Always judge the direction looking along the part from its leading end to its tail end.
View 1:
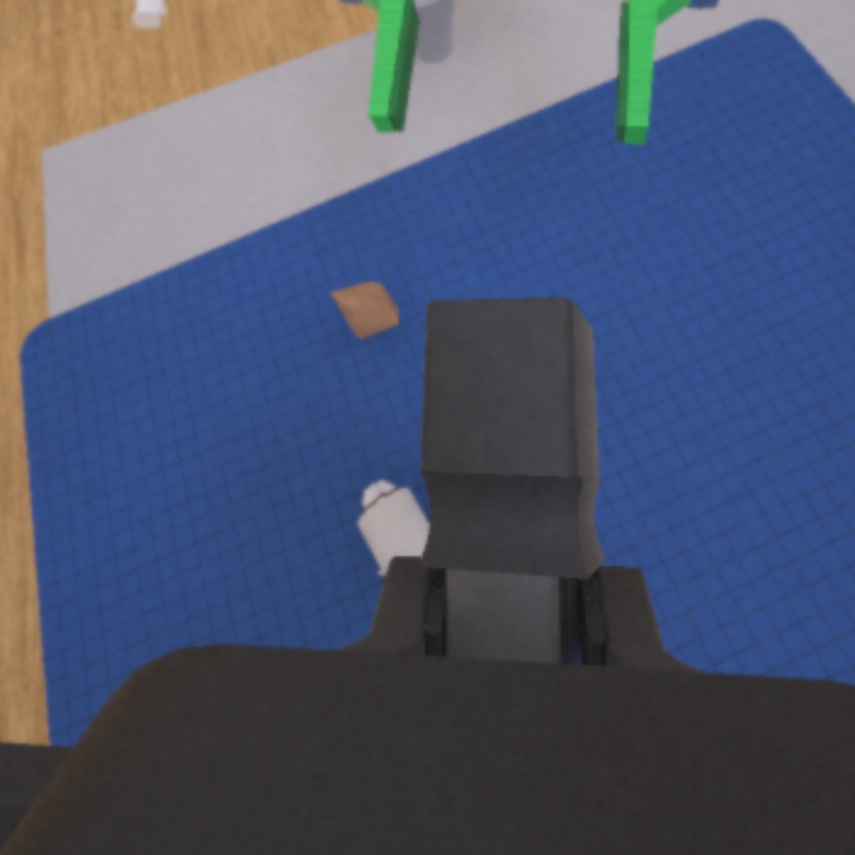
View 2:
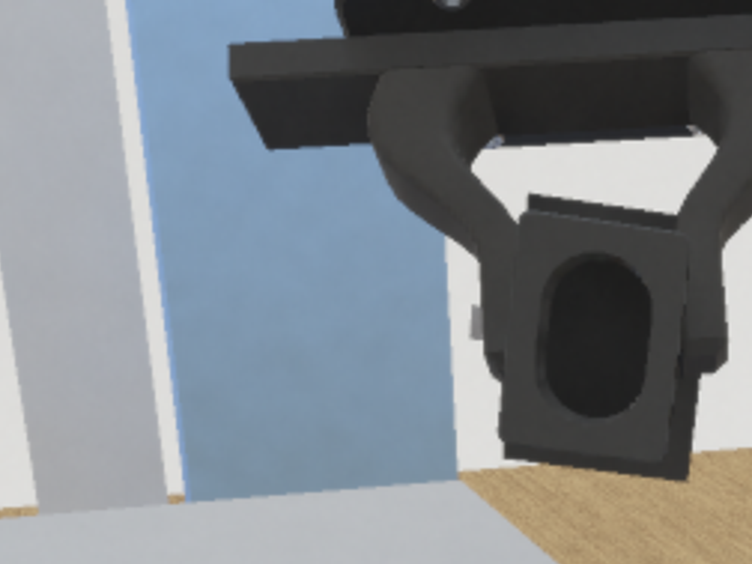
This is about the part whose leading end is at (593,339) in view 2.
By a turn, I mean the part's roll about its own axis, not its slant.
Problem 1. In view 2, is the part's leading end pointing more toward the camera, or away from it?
Toward
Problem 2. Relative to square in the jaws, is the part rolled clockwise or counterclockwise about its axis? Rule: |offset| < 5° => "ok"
Clockwise
